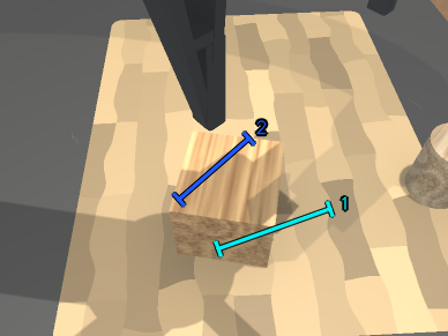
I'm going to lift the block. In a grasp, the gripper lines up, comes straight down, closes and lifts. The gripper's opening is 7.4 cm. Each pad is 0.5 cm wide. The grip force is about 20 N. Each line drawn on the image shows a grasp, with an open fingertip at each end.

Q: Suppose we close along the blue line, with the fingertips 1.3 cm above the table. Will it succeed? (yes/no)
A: no
